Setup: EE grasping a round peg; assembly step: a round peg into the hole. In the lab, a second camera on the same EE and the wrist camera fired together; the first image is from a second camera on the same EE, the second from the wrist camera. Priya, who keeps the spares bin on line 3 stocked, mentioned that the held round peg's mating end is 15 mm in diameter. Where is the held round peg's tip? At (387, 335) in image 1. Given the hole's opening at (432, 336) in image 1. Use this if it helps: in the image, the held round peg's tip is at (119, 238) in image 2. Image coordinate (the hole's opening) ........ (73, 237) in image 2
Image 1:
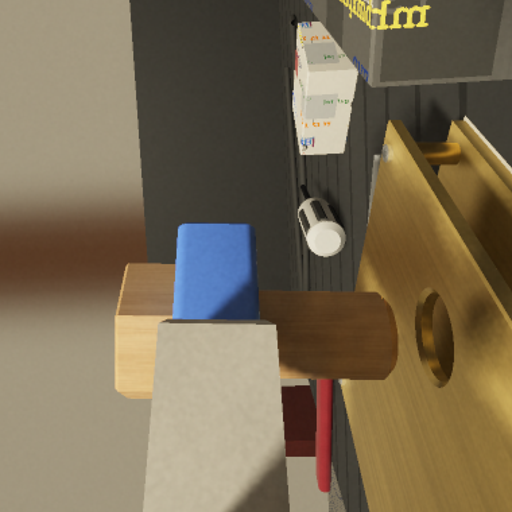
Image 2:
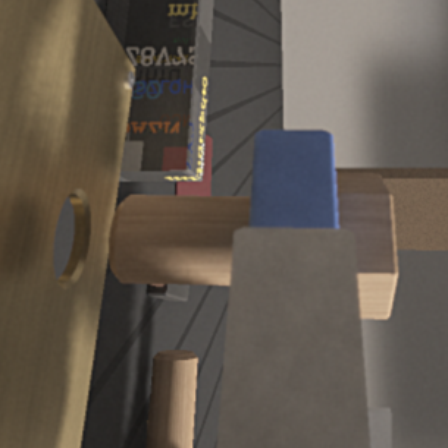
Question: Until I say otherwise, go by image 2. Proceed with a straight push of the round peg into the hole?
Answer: Yes. It's lined up and straight, so guide it straight in.
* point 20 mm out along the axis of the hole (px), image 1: (320, 334)
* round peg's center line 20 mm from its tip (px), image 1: (274, 333)
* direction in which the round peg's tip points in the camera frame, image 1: [1.00, 0.01, -0.02]
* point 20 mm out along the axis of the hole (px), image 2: (186, 239)
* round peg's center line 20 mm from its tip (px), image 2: (232, 239)
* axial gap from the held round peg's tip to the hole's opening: 8.1 mm
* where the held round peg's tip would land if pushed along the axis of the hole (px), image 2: (74, 237)
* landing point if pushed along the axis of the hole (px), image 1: (432, 335)
